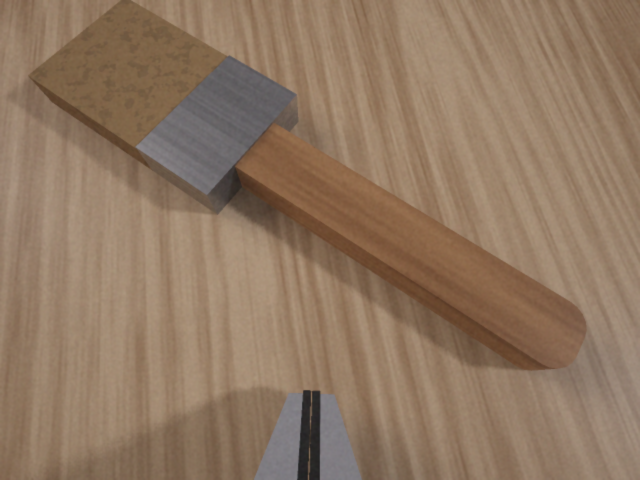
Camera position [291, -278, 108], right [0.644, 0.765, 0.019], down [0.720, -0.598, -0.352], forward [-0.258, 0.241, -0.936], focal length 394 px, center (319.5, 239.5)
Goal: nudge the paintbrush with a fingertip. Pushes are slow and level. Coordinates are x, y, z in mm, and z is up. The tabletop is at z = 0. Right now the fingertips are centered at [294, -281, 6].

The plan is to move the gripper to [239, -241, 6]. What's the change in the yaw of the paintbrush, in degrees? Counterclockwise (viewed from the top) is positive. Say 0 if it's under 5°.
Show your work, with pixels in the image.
The push goes from [311, 411] to [295, 162].
In the image, it goes mostly up.
The center of mass is at [255, 153].
The push's line passes right of the center of mass.
Pushing up, right of the center of mass, turns it counterclockwise.
Answer: 15
